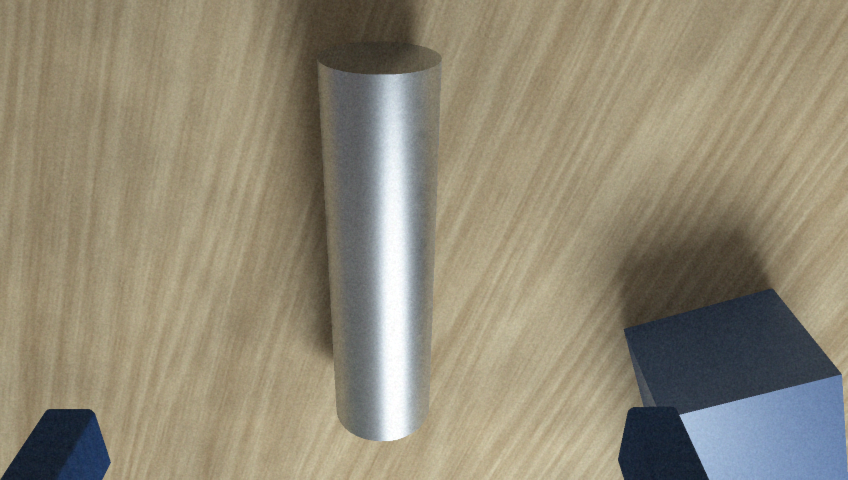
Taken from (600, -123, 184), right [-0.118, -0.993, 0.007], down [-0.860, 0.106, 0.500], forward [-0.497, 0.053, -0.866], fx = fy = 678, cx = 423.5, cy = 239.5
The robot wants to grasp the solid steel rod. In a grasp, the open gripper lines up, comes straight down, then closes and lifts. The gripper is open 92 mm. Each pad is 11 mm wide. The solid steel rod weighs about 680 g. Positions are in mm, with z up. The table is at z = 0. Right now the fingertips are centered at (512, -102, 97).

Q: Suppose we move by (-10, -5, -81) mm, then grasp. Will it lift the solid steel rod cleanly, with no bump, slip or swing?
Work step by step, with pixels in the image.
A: Open fingertips: (245, 248) and (565, 247)
Their height above the table: 16 mm
Way in: clear.
The fingers overlap it by 15 mm from their tips.
Width at the pads: 30 mm
Once gripped, the pads press on it head-on.
Weight: about 680 g
Center of mass: (381, 257), 3 mm horizontally from the middle of where it's gripped
The pads can hold that.
Answer: Yes.
